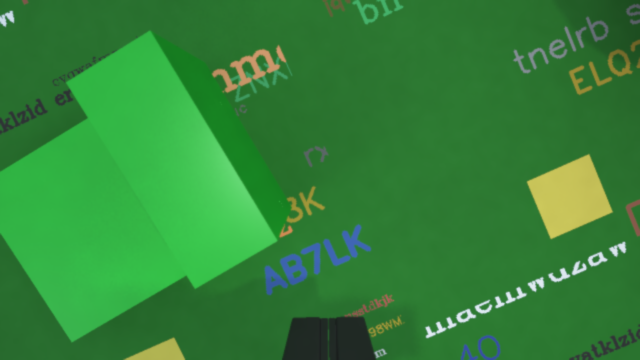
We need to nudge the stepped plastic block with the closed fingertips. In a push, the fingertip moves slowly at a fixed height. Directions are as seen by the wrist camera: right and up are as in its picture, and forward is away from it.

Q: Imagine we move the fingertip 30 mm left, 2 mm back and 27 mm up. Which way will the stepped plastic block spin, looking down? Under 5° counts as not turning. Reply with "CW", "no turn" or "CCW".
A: no turn
